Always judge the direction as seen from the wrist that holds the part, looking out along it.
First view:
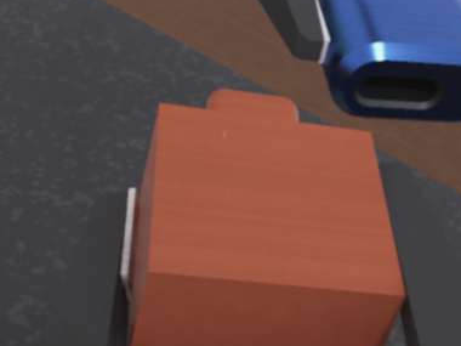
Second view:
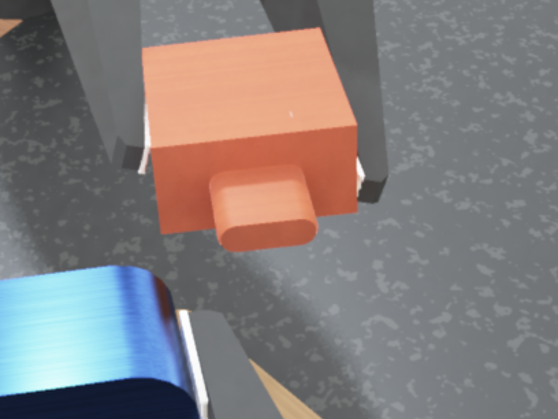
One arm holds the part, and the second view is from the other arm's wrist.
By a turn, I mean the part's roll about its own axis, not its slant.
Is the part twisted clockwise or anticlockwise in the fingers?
clockwise
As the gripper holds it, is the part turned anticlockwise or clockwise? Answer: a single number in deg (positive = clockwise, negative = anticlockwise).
17
